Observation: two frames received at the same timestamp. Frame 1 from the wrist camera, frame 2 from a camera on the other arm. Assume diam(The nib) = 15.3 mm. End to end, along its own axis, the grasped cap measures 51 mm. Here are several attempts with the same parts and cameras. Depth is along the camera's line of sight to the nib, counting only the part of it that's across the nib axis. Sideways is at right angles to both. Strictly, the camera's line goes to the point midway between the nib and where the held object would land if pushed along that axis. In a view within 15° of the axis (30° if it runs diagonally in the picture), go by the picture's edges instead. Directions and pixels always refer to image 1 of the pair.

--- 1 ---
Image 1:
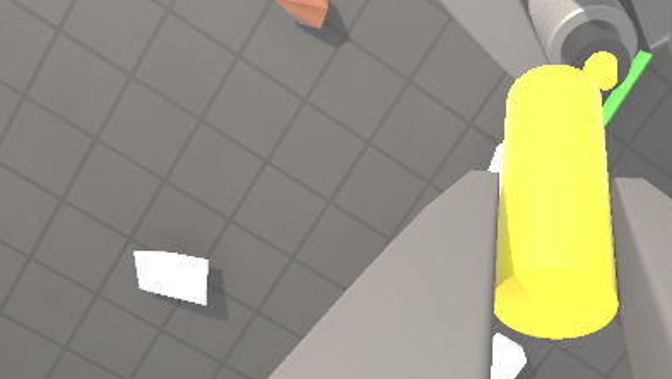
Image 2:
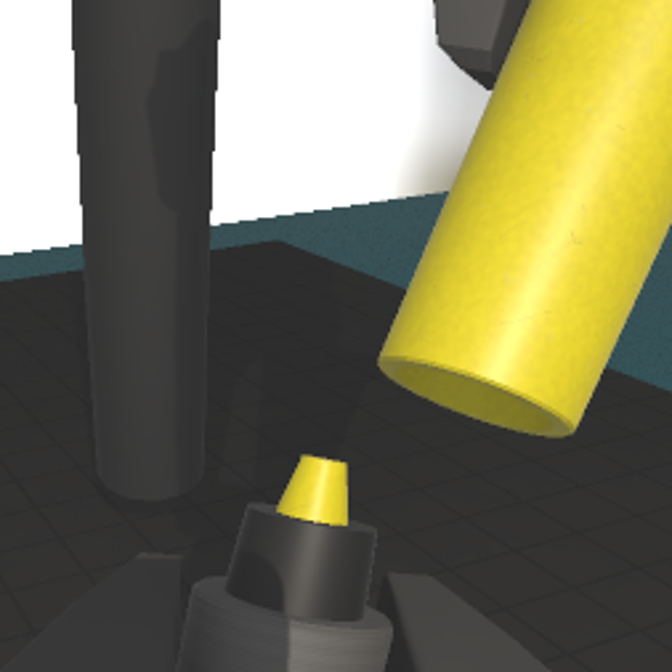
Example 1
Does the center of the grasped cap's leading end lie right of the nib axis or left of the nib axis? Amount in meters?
0.0120 m left
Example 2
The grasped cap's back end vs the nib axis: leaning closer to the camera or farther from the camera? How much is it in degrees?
5° farther

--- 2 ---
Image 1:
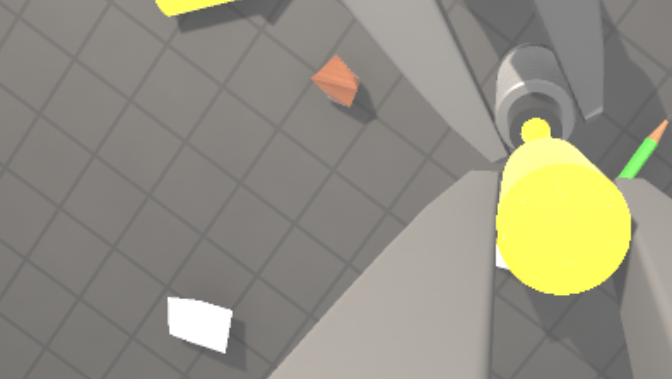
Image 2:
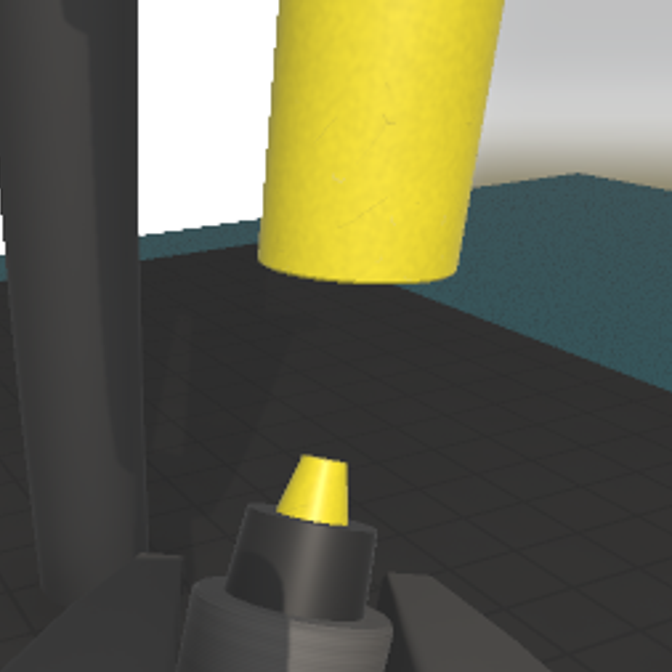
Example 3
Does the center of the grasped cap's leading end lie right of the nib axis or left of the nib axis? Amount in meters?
0.0015 m right
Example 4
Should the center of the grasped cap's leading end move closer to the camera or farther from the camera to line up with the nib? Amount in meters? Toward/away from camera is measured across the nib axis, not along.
0.0016 m closer
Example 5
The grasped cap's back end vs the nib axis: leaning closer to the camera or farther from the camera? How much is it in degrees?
19° closer

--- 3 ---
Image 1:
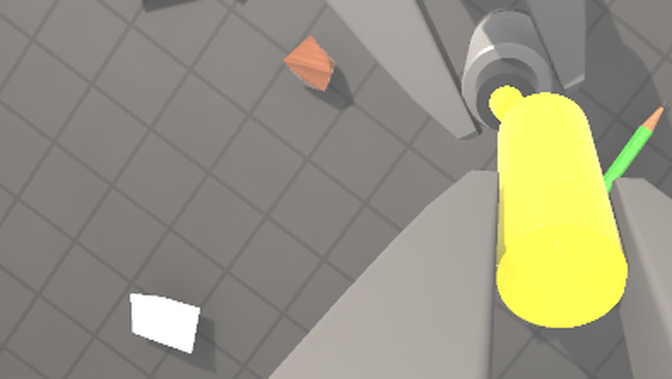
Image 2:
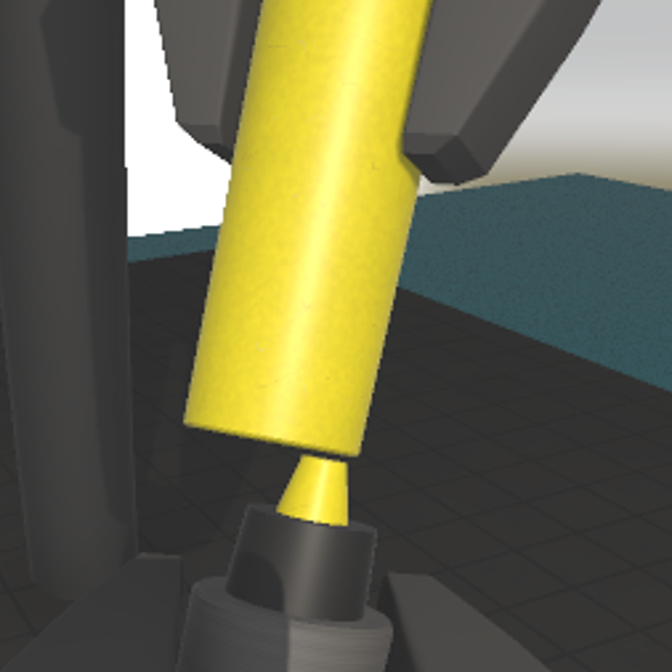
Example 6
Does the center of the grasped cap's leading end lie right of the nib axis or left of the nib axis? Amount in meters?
0.0078 m right
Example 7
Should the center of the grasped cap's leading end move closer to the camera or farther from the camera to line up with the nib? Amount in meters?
0.0055 m closer
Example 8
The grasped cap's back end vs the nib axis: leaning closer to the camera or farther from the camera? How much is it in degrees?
2° farther

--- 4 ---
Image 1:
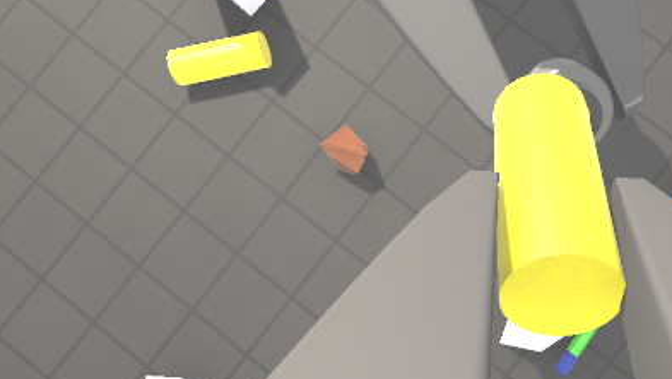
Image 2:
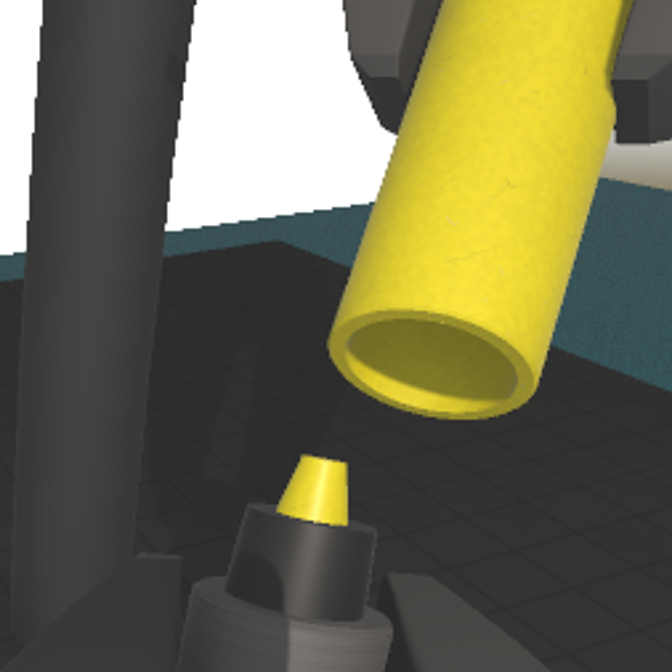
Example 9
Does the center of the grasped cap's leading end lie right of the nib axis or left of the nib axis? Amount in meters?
0.0090 m left
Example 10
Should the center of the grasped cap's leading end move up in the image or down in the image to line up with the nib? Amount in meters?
0.0030 m down
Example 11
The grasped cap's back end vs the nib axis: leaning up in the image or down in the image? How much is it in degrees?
25° down

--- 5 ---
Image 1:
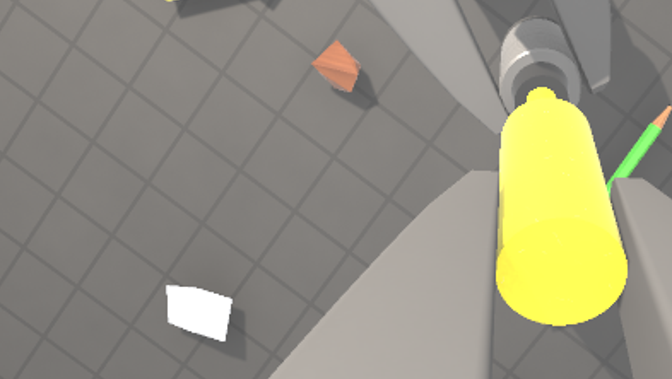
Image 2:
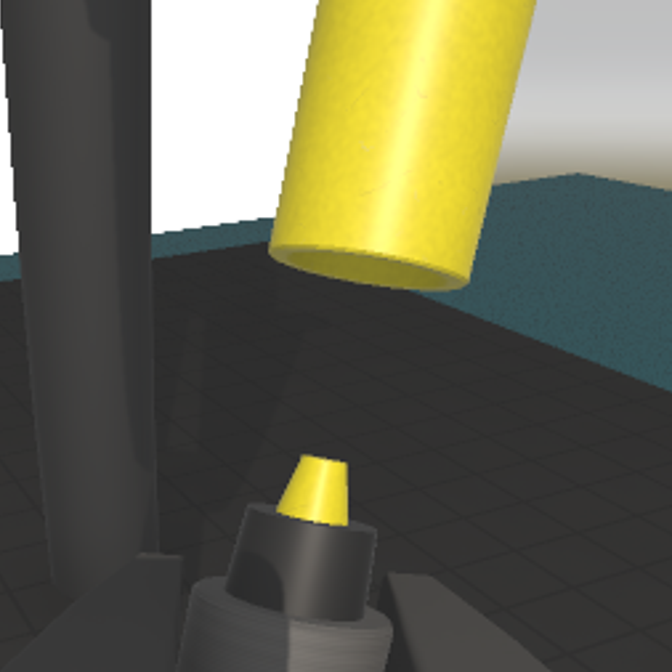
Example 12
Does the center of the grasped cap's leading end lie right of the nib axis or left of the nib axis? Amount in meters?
0.0000 m
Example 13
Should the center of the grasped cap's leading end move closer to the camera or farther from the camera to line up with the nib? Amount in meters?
0.0000 m
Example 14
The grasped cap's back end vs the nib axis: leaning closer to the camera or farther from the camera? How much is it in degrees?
0°
